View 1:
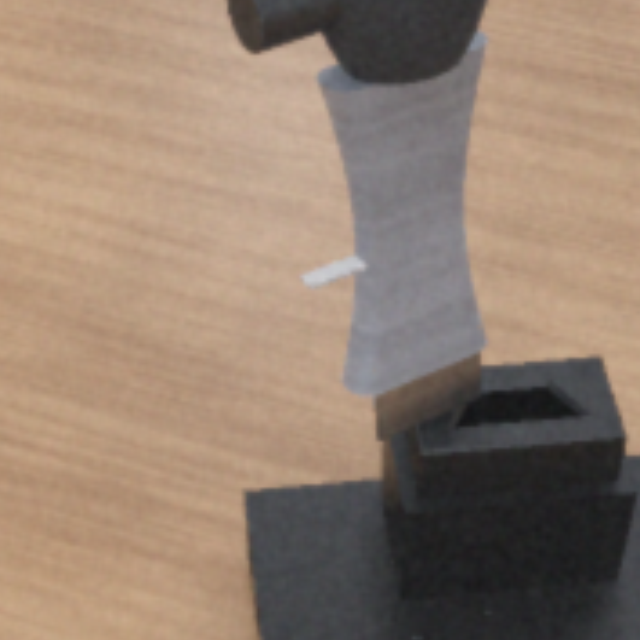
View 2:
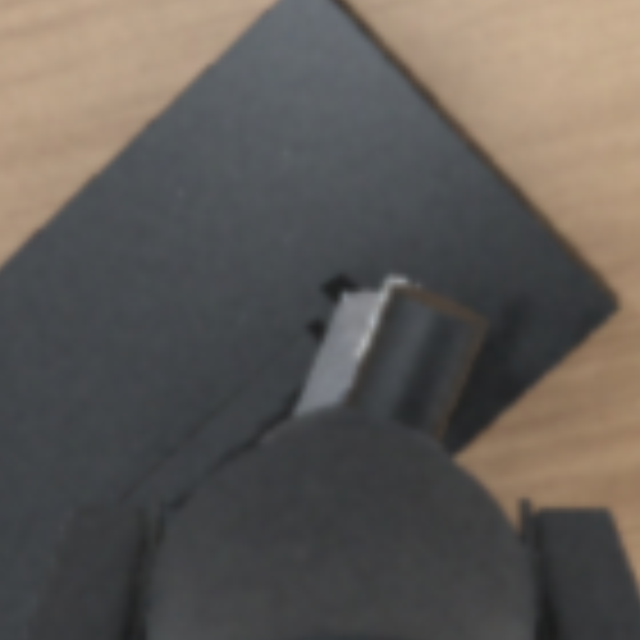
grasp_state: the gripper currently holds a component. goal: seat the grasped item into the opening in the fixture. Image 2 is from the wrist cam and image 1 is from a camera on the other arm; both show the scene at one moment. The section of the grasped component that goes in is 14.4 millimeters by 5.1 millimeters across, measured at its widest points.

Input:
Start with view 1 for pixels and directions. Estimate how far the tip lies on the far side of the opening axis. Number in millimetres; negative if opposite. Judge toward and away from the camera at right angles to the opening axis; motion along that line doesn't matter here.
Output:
-4.2
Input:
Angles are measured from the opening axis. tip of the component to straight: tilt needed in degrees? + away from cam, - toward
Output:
+8°
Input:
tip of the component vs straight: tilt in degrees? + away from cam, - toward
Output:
-8°
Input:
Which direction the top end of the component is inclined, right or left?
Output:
It is inclined to the left.
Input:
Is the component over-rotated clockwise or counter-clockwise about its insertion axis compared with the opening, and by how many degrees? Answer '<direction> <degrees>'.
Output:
counter-clockwise 25
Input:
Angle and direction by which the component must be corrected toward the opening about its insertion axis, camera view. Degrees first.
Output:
25° clockwise
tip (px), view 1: (417, 410)
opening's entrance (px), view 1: (514, 401)
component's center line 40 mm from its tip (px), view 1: (403, 66)
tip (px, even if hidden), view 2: (341, 376)
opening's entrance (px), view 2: (258, 473)
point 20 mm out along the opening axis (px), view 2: (213, 521)
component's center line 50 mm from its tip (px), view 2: (341, 547)
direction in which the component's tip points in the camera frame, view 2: [-0.01, -0.14, 0.99]
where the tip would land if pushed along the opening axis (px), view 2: (343, 374)
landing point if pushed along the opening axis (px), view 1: (416, 419)
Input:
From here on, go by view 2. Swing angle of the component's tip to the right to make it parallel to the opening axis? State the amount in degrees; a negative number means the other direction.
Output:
8
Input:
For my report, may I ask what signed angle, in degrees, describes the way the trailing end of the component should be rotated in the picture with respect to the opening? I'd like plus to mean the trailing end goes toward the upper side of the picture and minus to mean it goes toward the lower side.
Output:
+4°
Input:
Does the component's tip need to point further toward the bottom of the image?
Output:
Yes
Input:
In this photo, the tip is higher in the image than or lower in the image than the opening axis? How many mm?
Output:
higher, 9.1 mm
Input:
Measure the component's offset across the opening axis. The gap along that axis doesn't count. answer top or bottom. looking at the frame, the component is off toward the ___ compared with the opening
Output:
top
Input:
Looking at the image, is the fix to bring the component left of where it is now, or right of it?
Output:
The fix is to bring it left.
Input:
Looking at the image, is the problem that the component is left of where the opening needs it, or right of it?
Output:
It's right of it.
